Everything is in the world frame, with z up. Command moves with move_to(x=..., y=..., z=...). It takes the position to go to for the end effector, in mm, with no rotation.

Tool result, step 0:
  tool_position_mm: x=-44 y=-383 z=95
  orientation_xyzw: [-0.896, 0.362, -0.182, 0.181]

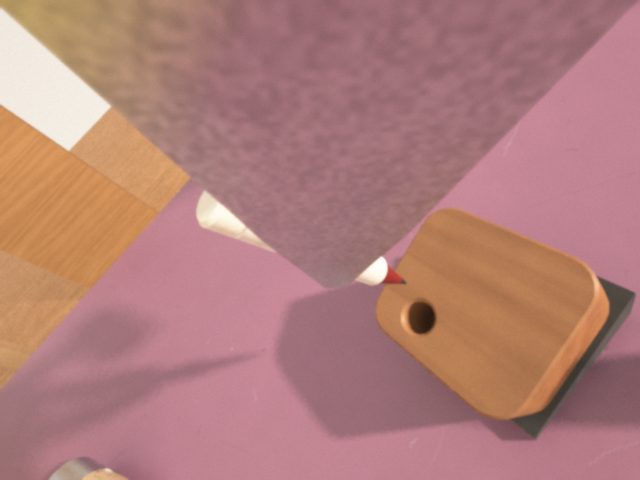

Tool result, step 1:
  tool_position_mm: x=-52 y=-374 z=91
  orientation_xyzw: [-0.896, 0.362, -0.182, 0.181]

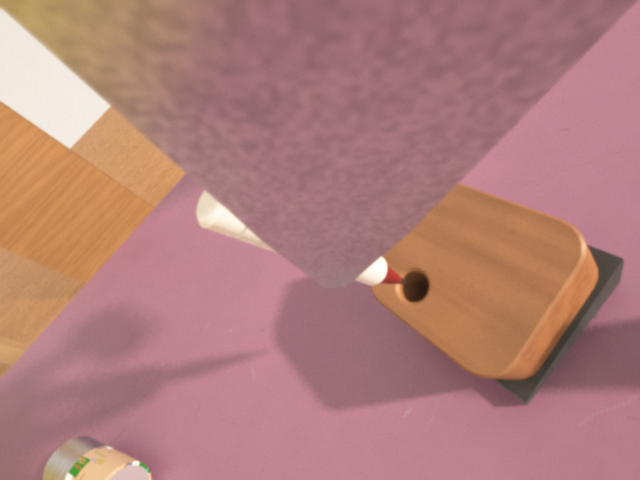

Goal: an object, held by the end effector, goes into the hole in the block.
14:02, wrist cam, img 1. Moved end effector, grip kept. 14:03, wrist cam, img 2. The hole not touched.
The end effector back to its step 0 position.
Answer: move_to(x=-44, y=-383, z=95)
